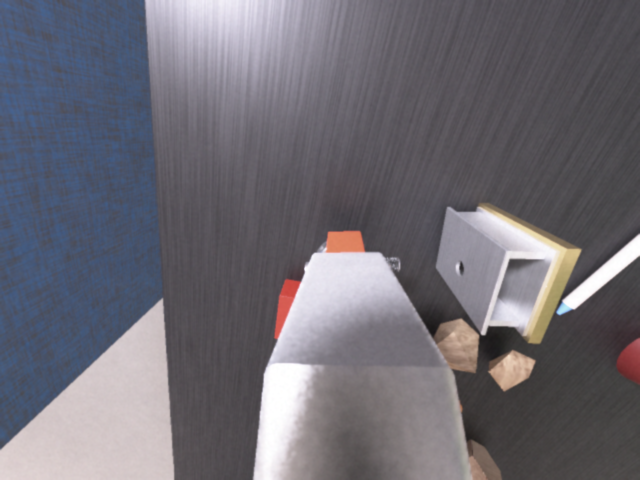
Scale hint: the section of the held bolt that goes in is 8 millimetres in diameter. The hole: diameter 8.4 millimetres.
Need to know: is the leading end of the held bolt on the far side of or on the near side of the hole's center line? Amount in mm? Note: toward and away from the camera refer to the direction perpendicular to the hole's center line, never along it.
0.8 mm to the near side
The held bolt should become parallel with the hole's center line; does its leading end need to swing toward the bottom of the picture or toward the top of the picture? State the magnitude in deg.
1° down
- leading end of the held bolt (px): (398, 264)
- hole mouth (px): (459, 268)
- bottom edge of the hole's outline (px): (460, 277)
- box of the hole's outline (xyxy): [456, 260, 463, 277]
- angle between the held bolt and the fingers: 90°
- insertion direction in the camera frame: [1.00, 0.01, -0.05]
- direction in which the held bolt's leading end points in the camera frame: [1.00, -0.01, -0.05]
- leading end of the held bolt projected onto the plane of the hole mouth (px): (460, 265)
